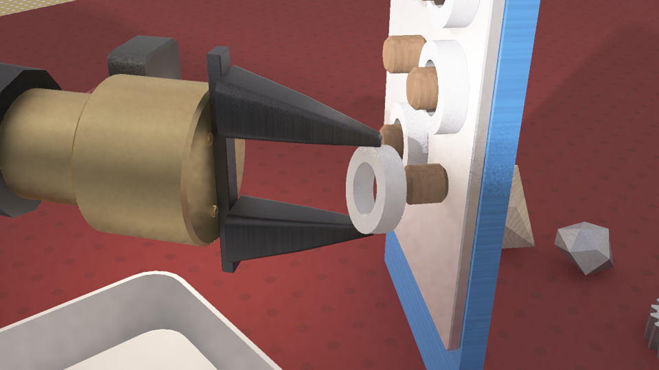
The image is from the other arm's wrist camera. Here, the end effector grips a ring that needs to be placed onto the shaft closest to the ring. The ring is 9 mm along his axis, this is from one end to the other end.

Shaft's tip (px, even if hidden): [403, 185]
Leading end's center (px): [385, 189]
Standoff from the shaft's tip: 7.8 mm
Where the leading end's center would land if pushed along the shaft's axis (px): [403, 187]
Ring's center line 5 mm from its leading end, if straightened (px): [373, 189]
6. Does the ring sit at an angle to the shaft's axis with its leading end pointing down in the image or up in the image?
Down
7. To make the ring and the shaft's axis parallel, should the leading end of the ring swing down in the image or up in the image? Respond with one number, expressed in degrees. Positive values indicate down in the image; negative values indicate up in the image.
-3
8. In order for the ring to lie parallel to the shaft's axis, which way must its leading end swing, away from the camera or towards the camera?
Towards
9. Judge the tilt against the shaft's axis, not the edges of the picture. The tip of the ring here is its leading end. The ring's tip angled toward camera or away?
away
